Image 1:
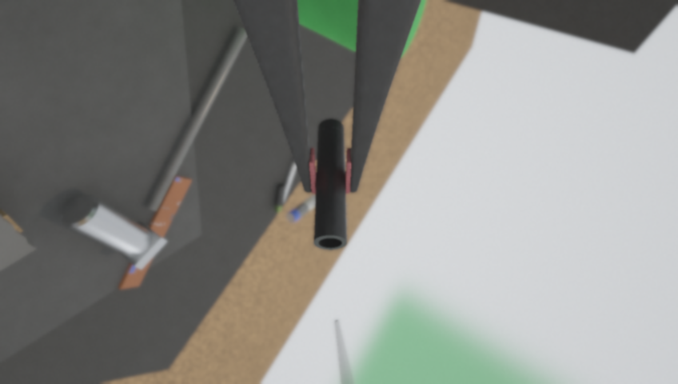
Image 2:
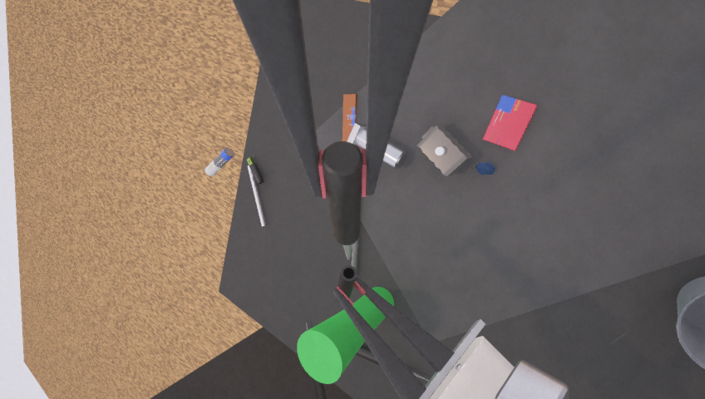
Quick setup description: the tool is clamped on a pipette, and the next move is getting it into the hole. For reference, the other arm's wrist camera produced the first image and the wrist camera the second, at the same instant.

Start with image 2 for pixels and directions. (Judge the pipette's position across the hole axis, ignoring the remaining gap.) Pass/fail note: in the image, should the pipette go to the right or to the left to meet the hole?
To the right

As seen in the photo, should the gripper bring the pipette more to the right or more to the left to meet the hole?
It should bring it more to the right.

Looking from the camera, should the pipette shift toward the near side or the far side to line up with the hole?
Far side

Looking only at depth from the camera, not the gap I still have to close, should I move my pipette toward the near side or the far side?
Toward the far side.

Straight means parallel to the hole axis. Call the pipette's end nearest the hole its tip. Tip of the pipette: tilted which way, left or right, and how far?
4° to the right

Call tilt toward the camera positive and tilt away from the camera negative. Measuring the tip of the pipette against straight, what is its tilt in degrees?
-9°

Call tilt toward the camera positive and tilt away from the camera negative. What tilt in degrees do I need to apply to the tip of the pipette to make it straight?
+9°
